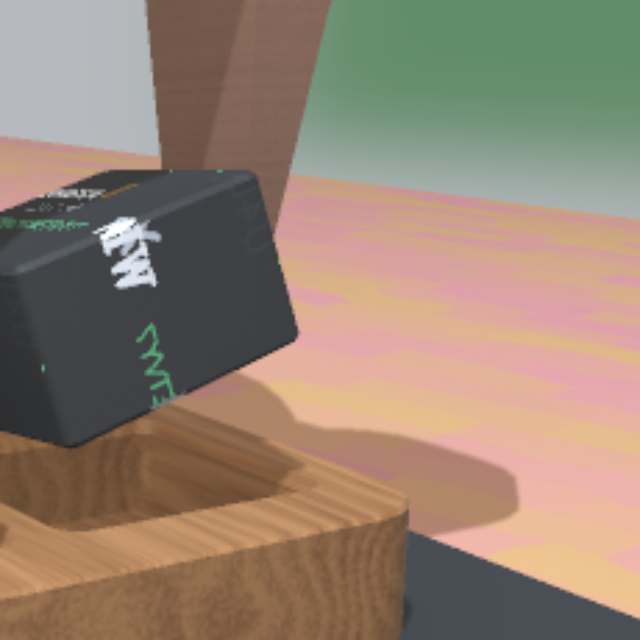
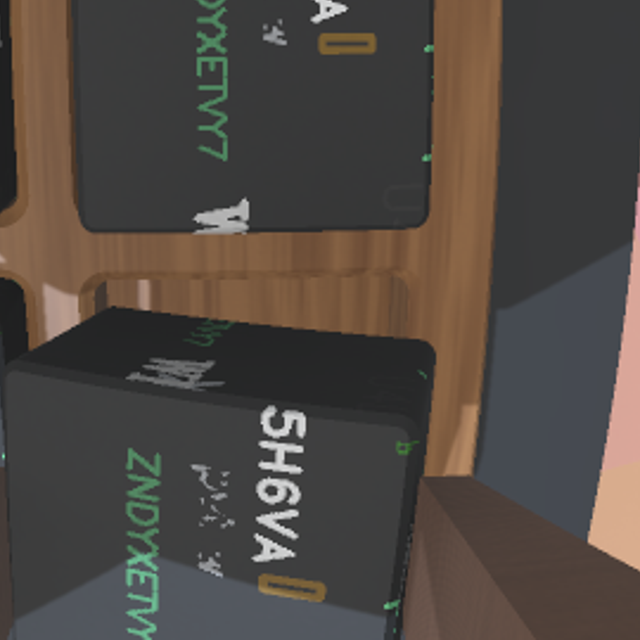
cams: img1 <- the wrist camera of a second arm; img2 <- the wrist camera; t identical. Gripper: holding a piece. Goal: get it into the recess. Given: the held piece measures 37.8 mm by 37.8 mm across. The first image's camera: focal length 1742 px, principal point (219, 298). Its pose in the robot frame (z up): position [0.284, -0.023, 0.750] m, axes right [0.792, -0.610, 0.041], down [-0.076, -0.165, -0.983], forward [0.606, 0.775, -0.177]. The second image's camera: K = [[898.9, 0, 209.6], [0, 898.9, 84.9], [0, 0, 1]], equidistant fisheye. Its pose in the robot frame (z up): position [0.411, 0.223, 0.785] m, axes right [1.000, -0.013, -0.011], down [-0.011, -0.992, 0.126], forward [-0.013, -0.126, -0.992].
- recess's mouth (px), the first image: (113, 469)
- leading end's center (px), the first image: (115, 378)
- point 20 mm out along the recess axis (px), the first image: (118, 325)
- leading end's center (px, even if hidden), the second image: (254, 478)
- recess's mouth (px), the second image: (252, 425)
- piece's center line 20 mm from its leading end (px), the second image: (200, 562)
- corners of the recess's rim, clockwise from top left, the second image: (91, 284), (412, 279), (393, 539), (108, 545)
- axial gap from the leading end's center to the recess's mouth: 12.7 mm
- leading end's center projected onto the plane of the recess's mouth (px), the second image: (251, 426)
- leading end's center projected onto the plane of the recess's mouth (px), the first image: (113, 469)
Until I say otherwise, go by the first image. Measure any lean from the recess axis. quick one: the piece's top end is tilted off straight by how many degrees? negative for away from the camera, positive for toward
+3.9°
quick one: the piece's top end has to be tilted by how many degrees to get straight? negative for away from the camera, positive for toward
-3.9°
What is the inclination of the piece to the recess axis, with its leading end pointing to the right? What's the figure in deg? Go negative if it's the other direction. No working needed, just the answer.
17.7
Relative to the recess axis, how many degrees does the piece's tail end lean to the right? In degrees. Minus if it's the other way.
-17.7
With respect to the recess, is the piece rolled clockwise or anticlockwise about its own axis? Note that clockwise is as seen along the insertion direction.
clockwise
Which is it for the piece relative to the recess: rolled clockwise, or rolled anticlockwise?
clockwise
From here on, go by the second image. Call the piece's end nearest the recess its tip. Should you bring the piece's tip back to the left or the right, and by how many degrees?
The left, 16.2°
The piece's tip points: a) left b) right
b
